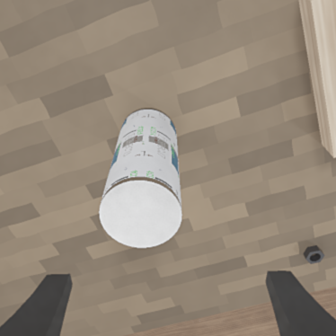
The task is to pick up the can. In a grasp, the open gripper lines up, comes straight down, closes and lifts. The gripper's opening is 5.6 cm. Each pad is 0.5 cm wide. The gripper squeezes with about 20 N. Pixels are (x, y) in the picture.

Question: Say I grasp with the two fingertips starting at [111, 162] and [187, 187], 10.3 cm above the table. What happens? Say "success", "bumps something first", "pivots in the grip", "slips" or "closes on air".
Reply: success
